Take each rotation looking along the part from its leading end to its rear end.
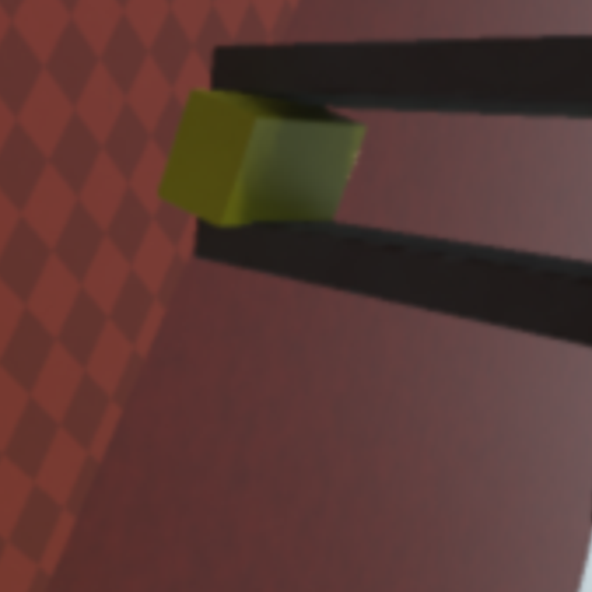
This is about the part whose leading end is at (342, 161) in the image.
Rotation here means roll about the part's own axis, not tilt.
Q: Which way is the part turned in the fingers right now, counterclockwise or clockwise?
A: Counterclockwise
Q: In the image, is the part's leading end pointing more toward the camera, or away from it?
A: Away
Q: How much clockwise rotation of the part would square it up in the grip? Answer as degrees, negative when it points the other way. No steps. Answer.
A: 16
